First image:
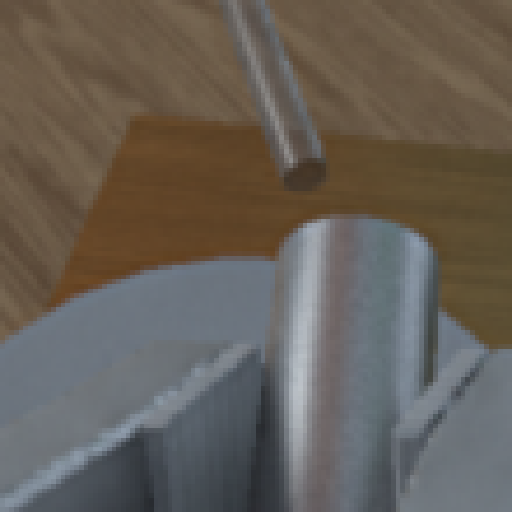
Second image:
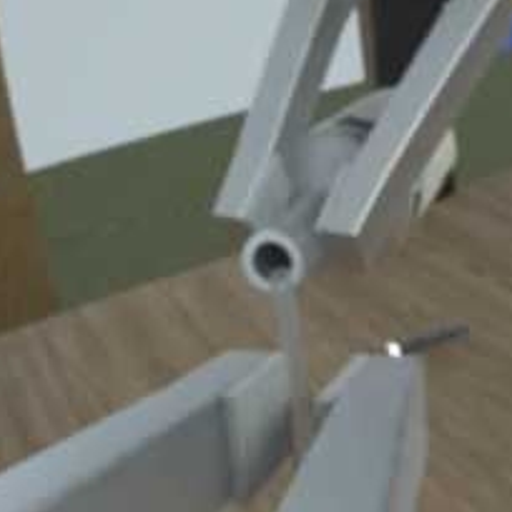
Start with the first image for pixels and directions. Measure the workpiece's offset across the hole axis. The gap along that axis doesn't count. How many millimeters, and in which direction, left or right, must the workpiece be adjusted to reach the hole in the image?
6 mm, right
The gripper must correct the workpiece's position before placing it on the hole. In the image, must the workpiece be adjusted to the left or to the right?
To the right
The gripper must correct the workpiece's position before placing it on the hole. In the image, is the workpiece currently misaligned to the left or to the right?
To the left
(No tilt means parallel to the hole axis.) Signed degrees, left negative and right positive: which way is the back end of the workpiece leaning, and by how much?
-21°
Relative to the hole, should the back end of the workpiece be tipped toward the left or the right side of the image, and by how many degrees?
Toward the right side, 21 degrees
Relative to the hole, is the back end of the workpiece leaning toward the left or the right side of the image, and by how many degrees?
Toward the left side, 21 degrees
